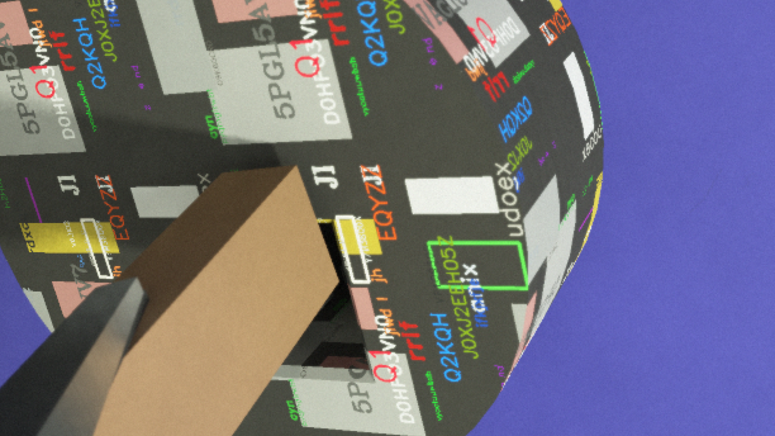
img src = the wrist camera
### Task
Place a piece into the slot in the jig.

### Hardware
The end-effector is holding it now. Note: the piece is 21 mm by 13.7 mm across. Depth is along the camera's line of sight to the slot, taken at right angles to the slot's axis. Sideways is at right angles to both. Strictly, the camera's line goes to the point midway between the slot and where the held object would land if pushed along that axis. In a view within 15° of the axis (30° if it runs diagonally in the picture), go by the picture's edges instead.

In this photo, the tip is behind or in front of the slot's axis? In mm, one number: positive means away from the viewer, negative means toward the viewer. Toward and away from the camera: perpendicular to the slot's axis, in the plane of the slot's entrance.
-12.7
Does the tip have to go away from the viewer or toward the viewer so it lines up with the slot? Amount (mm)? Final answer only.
12.7 mm away
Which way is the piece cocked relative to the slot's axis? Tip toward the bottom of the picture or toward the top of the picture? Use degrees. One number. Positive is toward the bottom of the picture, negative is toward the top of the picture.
-6
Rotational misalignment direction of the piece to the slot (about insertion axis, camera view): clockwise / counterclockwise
counterclockwise
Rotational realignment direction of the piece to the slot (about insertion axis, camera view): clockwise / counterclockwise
clockwise
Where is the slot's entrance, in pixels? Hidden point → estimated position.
[295, 301]
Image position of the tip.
[281, 226]
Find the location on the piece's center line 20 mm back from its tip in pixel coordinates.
[218, 302]
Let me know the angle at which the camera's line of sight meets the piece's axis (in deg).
43
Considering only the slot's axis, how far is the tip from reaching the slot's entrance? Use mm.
4.0 mm
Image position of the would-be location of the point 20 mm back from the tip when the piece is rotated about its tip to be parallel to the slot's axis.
[208, 291]
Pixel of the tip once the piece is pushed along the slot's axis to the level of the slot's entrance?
[294, 215]
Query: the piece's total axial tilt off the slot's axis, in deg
6
